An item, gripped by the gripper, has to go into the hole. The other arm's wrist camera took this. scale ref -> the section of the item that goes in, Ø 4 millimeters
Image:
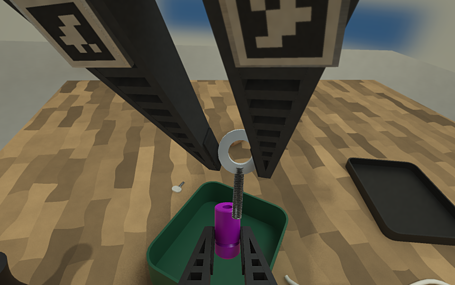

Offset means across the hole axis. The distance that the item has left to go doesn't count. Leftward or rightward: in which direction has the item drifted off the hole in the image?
Rightward
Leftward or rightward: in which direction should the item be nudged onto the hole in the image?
Leftward
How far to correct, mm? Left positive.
4.0 mm
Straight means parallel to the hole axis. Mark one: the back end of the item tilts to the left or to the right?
right
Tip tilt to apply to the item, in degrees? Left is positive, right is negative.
-3.0°
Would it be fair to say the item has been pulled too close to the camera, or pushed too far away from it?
pulled
